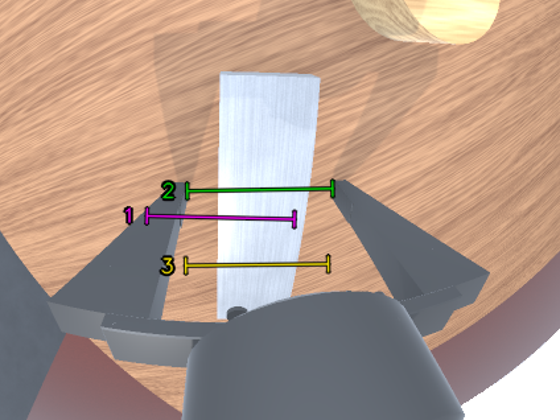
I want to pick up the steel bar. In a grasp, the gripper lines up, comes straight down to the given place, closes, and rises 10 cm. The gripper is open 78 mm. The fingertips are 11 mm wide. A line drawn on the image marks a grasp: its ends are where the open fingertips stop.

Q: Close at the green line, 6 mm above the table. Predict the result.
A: It's held firmly, and lifts cleanly.
